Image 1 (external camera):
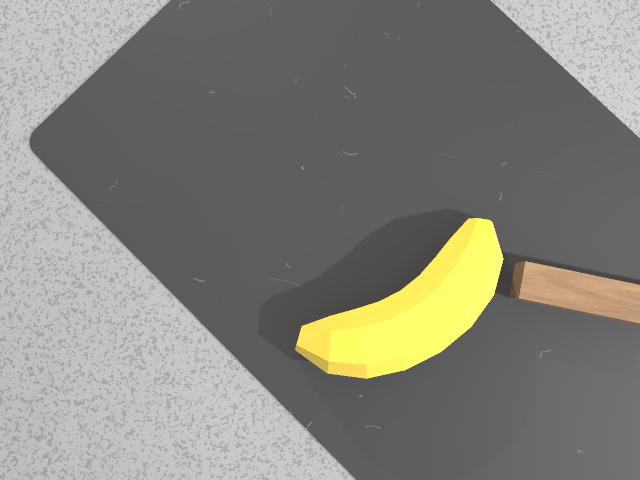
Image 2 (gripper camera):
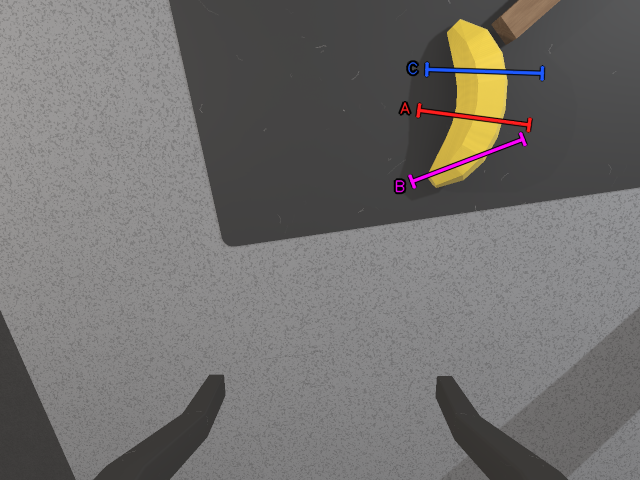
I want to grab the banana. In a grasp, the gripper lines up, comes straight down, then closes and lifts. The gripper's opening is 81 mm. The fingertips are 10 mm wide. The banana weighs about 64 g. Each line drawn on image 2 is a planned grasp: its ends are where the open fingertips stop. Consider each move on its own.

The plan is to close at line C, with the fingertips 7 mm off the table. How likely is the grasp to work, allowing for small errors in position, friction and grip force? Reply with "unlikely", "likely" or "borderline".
likely

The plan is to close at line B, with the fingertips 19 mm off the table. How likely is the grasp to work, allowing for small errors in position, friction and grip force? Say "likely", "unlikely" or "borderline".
unlikely
